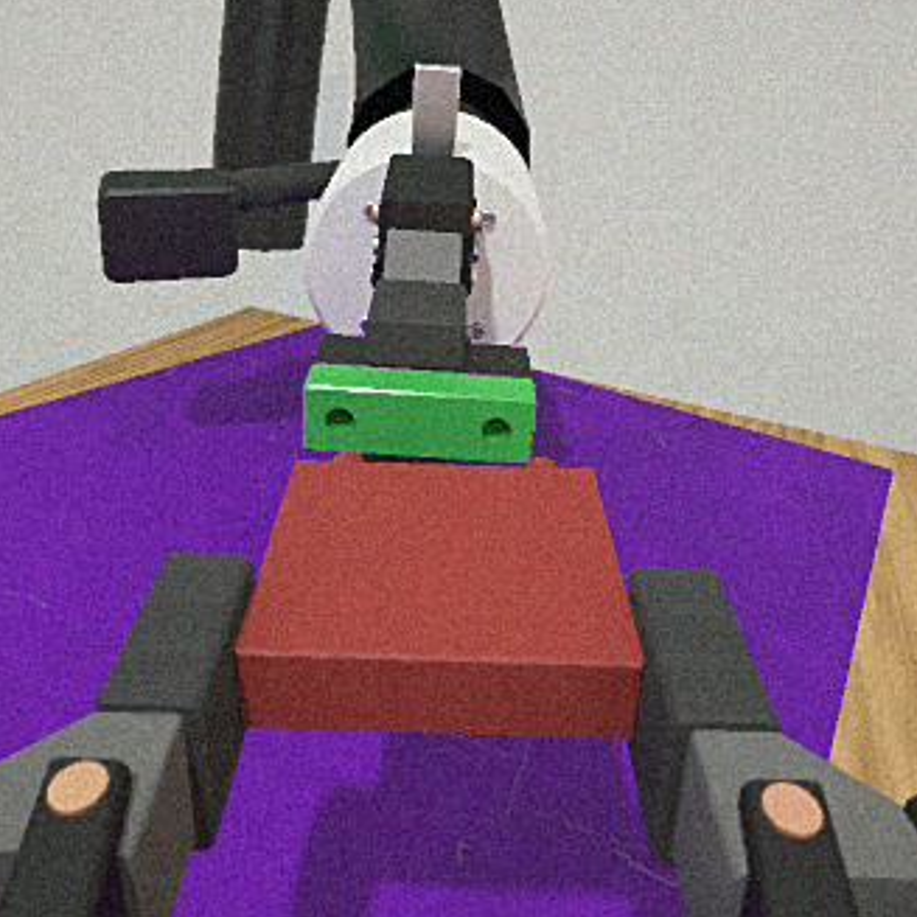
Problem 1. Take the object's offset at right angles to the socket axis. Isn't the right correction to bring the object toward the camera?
No
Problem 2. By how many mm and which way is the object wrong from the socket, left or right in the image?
5 mm right
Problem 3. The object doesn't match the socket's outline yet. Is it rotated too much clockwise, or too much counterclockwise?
It's rotated too much counterclockwise.
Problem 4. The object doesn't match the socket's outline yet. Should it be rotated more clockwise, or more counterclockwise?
It should be rotated more clockwise.
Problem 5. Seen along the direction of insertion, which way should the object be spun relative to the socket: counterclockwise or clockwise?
It should be spun clockwise.
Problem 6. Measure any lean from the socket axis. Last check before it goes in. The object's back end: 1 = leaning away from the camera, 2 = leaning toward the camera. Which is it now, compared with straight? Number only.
2
